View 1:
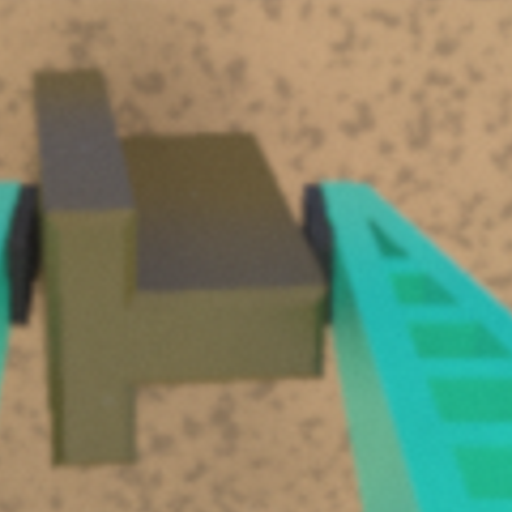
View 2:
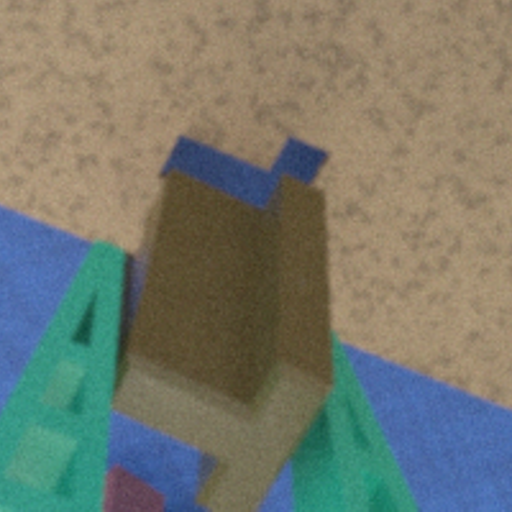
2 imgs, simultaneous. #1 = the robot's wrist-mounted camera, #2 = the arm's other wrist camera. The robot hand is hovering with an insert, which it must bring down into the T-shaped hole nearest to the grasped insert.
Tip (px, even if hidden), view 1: (143, 170)
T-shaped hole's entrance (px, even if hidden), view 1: (144, 182)
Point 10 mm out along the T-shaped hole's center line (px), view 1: (145, 210)
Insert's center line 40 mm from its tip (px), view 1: (180, 308)
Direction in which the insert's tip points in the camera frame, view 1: [-0.10, -0.37, 0.92]
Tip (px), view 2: (227, 215)
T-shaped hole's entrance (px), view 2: (234, 182)
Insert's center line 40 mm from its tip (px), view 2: (206, 380)
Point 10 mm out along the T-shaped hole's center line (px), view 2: (234, 217)
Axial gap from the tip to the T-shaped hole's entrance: 5.3 mm
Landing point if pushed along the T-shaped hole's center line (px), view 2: (227, 197)
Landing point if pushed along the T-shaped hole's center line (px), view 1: (143, 156)
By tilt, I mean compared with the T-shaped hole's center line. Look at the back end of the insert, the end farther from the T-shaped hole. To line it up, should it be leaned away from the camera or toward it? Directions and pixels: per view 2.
Away
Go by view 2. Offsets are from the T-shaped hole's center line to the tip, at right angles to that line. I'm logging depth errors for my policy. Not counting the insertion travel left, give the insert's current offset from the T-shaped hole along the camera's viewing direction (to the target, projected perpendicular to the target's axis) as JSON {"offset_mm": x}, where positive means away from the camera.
{"offset_mm": 3.0}
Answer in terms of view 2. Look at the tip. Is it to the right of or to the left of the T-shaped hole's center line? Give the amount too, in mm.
Left, 1.3 mm
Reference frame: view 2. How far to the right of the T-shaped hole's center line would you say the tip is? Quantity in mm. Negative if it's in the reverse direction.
-1.3
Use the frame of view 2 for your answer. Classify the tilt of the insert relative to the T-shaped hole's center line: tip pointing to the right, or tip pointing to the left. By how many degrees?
Right, 4 deg
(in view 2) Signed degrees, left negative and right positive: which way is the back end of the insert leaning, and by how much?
-4°
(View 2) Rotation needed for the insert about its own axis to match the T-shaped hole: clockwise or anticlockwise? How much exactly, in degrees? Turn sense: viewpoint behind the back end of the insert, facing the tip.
0 deg
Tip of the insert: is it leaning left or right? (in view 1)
Left.
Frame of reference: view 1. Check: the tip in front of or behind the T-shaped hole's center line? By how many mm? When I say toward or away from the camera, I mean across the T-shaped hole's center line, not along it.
In front, 3.2 mm
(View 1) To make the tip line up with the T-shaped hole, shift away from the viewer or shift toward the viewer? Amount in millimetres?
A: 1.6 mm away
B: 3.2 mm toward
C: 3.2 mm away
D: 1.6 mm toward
C
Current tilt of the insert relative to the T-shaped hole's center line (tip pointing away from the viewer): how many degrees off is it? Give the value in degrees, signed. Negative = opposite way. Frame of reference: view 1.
-1
